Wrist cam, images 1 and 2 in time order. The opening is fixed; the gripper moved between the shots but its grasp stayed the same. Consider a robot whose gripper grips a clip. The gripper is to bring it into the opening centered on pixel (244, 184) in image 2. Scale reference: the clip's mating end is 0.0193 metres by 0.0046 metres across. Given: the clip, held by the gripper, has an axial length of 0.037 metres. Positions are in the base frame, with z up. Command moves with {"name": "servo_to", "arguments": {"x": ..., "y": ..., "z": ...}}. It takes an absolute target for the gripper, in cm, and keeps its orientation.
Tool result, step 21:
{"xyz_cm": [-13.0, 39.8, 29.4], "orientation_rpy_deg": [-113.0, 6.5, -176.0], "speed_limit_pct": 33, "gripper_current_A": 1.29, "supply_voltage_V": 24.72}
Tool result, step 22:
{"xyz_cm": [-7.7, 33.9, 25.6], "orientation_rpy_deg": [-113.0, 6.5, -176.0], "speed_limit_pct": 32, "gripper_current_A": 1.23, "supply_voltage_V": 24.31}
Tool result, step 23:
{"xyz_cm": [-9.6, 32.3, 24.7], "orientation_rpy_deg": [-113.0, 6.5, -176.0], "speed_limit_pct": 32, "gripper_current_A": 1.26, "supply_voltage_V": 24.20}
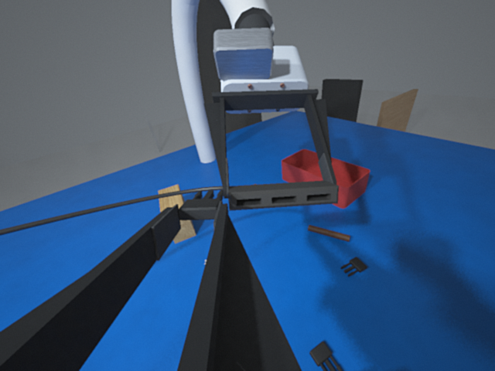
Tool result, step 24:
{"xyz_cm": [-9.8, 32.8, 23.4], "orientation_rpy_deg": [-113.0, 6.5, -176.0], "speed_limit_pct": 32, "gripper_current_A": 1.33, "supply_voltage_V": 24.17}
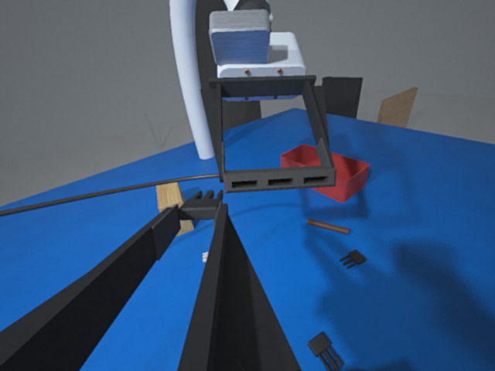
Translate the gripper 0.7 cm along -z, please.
{"name": "servo_to", "arguments": {"x": -9.8, "y": 32.8, "z": 22.7}}
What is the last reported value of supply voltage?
24.17 V
